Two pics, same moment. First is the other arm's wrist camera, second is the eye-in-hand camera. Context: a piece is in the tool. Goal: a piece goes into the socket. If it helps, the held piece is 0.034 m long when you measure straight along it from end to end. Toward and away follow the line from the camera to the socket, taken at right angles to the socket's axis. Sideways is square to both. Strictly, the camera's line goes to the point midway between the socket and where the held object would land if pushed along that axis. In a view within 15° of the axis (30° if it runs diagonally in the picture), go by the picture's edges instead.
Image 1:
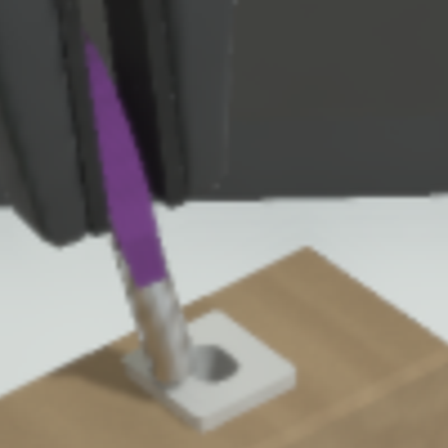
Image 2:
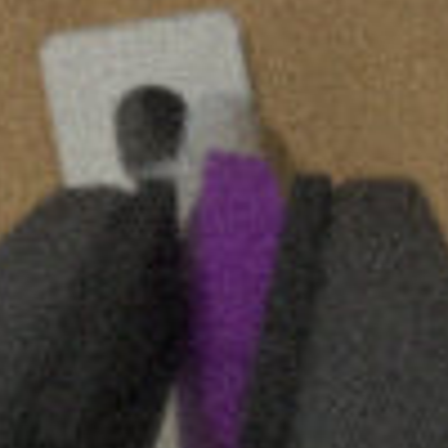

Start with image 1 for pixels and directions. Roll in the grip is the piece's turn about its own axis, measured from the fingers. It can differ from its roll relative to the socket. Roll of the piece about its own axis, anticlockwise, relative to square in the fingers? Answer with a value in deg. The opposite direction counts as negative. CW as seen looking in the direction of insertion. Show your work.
Across its tip, its midline runs from [151, 372] to [194, 356]
Square in the fingers, that would run from [152, 374] to [192, 354]
So it's rolled about 12° clockwise
Answer: -12
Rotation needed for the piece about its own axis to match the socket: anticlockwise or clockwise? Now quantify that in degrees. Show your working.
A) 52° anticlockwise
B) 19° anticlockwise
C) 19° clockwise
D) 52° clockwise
Across its tip, its midline runs from [151, 372] to [194, 356]
Matched to the socket, that would run from [154, 375] to [191, 353]
So it's rolled about 19° clockwise
Answer: B
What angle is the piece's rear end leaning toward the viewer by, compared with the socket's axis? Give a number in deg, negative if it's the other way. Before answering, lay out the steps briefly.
If it were straight, the piece would be seen about 54° from end-on
It's seen about 57° from end-on
Its rear end leans 57 - 54 = 3° away from the viewer, so its tip points toward the viewer
Answer: -3
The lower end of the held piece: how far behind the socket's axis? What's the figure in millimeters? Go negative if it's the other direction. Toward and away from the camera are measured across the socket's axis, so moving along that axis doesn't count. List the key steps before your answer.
Image 1: tip at [172, 364], socket at [208, 363]
Image 2: tip at [219, 141], socket at [156, 139]
Let g be the gap along the axis, d the offset away from image 1's camera, and s the offset to the right in image 1
s ≈ -3.4 mm
In image 1 it looks 0.3 mm out along the axis: 0.81 g + 0.59 d = 0.3
In image 2 it looks -1.4 mm out along the axis: 0.3 g + 0.95 d + 0.05 s = -1.4
Solving: g = 1.7 mm, d = -1.8 mm
Answer: -1.8
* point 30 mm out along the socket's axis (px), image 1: [174, 86]
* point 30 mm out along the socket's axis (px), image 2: [76, 324]
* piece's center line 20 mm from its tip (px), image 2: [227, 290]
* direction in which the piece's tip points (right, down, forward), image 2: [-0.16, -0.32, 0.93]
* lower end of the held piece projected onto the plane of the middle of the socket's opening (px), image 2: [222, 132]
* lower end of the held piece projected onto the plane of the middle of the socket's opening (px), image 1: [174, 379]
